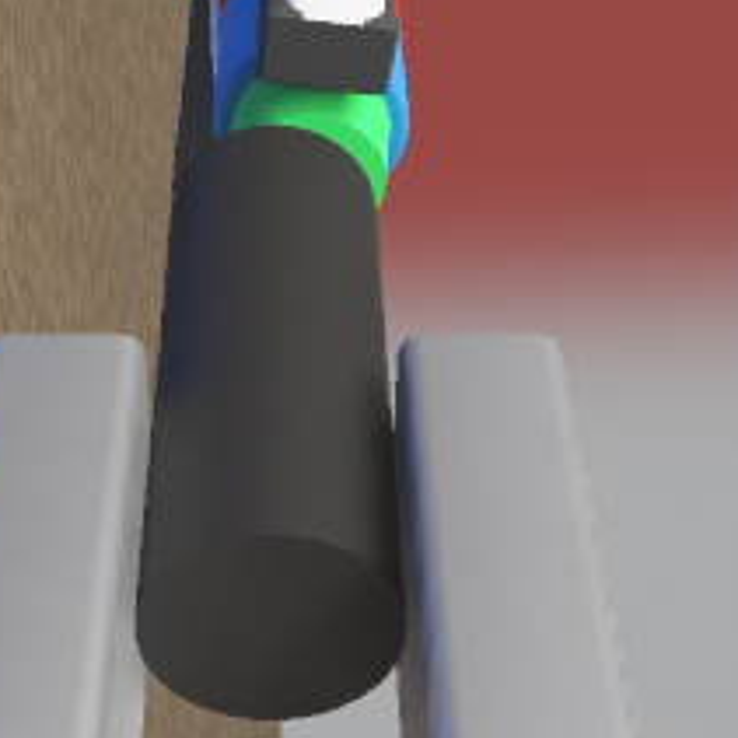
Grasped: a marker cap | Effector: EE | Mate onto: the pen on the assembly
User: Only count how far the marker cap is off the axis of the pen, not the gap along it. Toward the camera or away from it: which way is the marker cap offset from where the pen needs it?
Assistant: Toward

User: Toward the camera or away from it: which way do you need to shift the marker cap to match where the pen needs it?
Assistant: Away

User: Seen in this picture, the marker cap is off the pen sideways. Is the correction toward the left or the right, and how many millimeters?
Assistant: Toward the right, 3.5 mm

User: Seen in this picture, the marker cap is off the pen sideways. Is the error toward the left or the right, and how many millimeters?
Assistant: Toward the left, 3.5 mm
